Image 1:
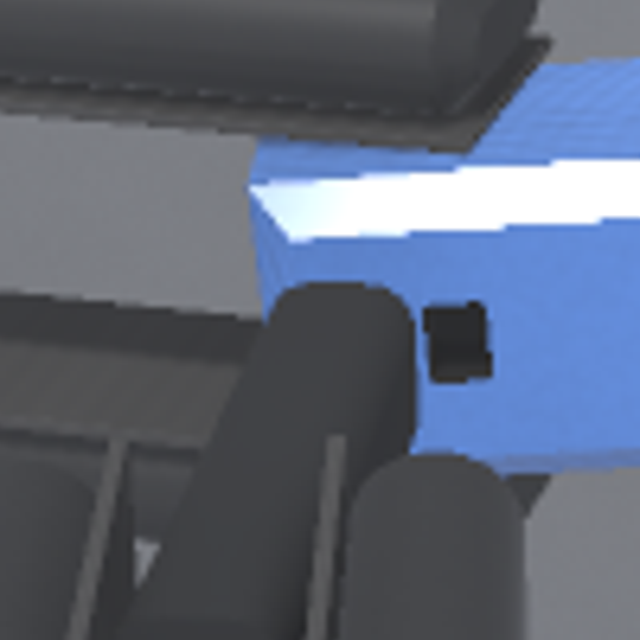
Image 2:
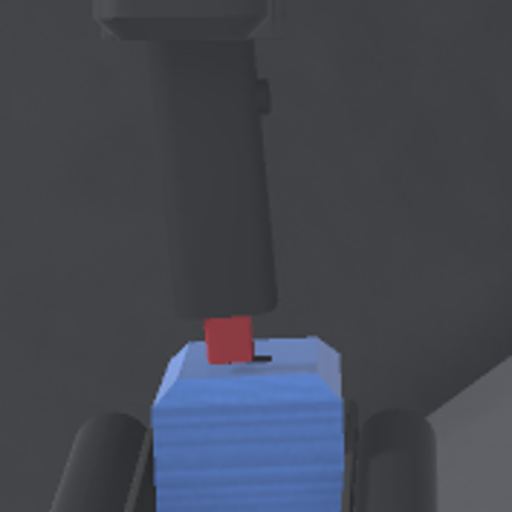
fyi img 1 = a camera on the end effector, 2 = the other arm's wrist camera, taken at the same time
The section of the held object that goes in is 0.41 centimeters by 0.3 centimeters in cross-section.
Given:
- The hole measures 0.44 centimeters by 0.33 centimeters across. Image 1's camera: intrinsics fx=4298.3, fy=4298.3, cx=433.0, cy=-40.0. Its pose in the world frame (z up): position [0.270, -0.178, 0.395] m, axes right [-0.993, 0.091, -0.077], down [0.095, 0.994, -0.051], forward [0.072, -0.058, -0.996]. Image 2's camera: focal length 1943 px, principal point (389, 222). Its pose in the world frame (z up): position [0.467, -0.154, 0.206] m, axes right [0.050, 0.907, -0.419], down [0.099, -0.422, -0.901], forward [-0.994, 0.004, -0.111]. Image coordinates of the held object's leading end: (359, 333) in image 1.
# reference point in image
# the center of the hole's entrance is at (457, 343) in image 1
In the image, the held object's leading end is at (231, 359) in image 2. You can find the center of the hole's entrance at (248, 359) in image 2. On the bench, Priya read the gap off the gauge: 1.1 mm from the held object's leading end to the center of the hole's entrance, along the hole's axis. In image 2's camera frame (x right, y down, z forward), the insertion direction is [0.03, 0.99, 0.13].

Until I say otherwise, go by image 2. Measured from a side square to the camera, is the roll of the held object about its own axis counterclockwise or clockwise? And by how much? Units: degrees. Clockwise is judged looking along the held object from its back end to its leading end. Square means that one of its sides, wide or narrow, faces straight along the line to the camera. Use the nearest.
Hard to tell from this view: probably between 28.0 degrees clockwise and 3.0 degrees counterclockwise. I'd look again from closer, or from another side.
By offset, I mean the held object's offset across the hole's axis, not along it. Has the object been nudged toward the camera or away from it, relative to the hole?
Toward it
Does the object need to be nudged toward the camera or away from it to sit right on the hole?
Away from it
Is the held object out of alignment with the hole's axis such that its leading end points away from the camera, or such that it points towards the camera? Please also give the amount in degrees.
away, 4.1 degrees
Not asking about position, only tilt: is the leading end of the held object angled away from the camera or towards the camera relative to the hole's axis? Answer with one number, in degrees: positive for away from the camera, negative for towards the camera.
4.1
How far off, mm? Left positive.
1.6 mm
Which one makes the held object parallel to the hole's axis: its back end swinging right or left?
right
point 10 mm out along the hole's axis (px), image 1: (445, 431)
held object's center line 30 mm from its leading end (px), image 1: (249, 596)
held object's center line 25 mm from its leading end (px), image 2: (204, 89)
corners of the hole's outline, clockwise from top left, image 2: (226, 357), (272, 355), (271, 362), (224, 364)
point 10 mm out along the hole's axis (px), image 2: (244, 254)
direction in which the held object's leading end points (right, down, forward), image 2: [0.08, 0.98, 0.20]
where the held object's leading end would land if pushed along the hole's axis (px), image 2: (232, 370)
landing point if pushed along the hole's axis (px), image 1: (360, 324)
